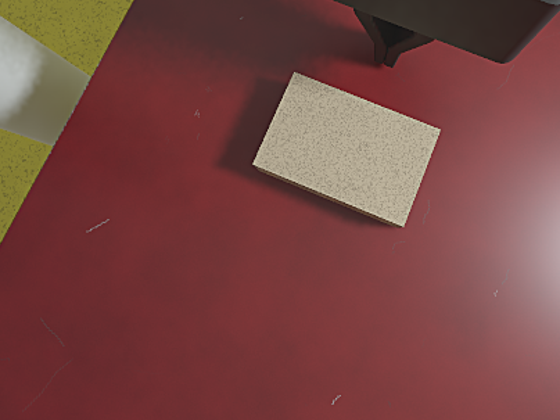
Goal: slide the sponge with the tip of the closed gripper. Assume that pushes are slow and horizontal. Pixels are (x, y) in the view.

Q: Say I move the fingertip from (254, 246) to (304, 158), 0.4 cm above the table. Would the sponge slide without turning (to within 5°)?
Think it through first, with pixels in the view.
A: In the view, it goes mostly up.
The center of mass is at (346, 151).
The push's line passes left of the center of mass.
Pushing up, left of the center of mass, turns it clockwise.
Answer: No.
